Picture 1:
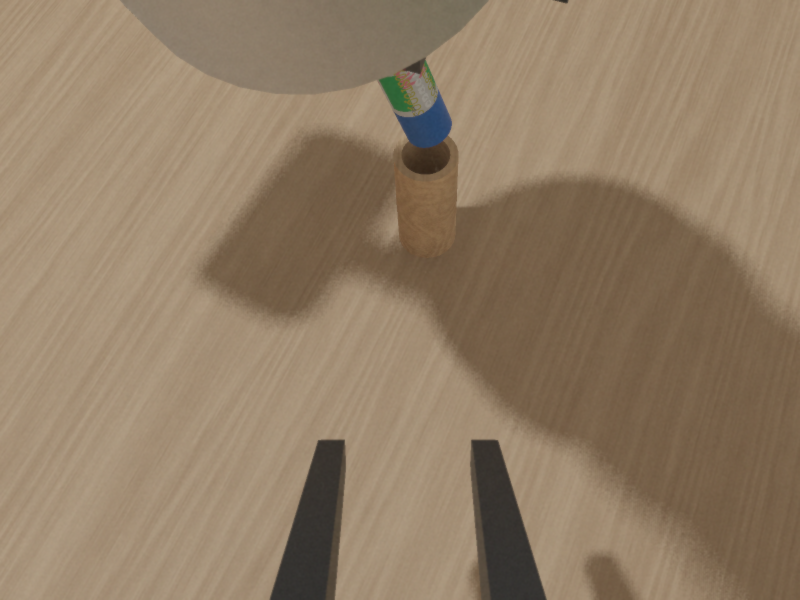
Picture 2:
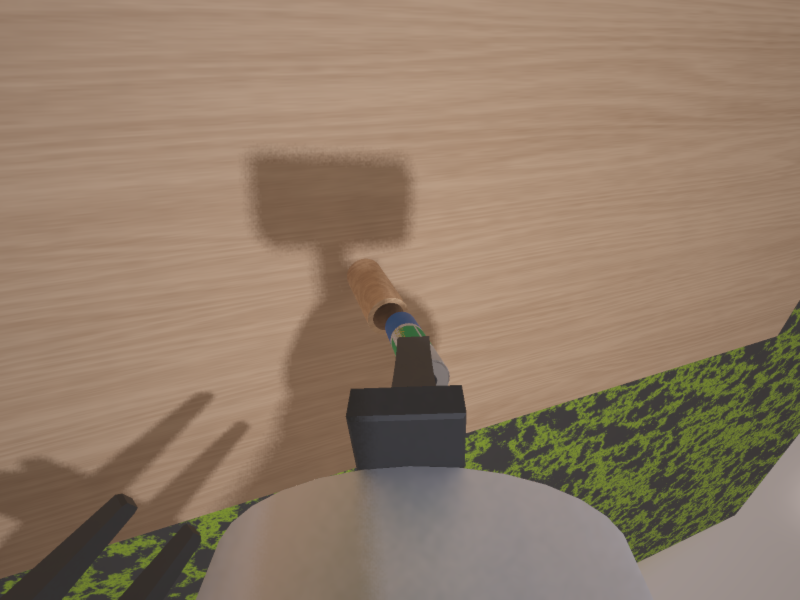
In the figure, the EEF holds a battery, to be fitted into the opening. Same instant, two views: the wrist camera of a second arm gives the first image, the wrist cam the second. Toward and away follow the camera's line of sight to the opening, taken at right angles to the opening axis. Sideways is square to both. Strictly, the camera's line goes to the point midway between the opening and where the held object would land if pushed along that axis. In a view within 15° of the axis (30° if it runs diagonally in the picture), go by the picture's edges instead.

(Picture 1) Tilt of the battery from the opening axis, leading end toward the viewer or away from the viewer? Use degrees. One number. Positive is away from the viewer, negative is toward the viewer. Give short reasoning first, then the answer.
Leading end at [429, 128]
20 mm back along its center line: [409, 86]
If it were straight, that would be at [428, 82]
The difference has a component of 1.5 px toward the viewer
At about 2.76 px/mm, that's 1.5 / 2.76 = 0.5 mm
Its rear end leans asin(0.5 / 20) = 1° that way, so its leading end points away from the viewer
Answer: +1
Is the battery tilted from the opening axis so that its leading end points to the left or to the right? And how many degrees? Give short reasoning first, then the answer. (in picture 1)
Leading end at [429, 128]
20 mm back along its center line: [409, 86]
If it were straight, that would be at [428, 82]
The difference has a component of 19.9 px to the left
At about 3.59 px/mm, that's 19.9 / 3.59 = 5.5 mm
Its rear end leans asin(5.5 / 20) = 16° that way, so its leading end points to the right
Answer: Right, 16°
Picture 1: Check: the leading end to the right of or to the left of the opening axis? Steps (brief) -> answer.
Leading end at [429, 128], opening at [425, 154]
Gap along the axis ≈ 9.4 mm
Pushed straight in, it lands at [429, 148]
Its miss has a component of 3.7 px to the right
Scale that way ≈ 3.24 px/mm
Offset = 3.7 / 3.24 = 1.1 mm
Answer: Right
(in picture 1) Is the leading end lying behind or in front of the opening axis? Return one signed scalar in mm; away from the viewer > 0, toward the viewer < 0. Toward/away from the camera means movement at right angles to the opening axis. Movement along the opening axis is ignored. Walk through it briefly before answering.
Picture 1: leading end at [429, 128], opening at [425, 154]
Picture 2: leading end at [400, 326], opening at [388, 316]
Let g be the gap along the axis, d the offset away from picture 1's camera, and s the offset to the right in picture 1
s ≈ 1.1 mm
In picture 1 it looks 7.7 mm out along the axis: 0.61 g + 0.8 d = 7.7
In picture 2 it looks 2.5 mm across the axis (right is positive): 1.0 d + 0.01 s = 2.5
Solving: g = 9.4 mm, d = 2.5 mm
Answer: +2.5
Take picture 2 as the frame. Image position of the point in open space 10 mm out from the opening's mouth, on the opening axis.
[395, 328]
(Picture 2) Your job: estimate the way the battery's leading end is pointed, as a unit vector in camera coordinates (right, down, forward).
[-0.18, -0.28, 0.94]
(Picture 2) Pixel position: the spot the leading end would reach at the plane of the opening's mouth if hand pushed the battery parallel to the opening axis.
[394, 315]
